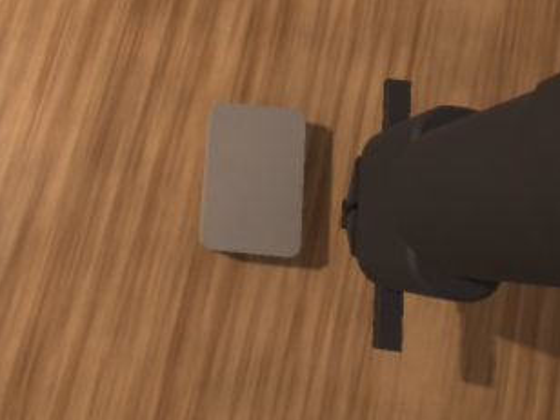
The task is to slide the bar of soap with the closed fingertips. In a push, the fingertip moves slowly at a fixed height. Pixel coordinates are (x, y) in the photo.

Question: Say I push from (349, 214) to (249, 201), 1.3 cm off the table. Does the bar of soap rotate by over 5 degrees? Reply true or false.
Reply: true
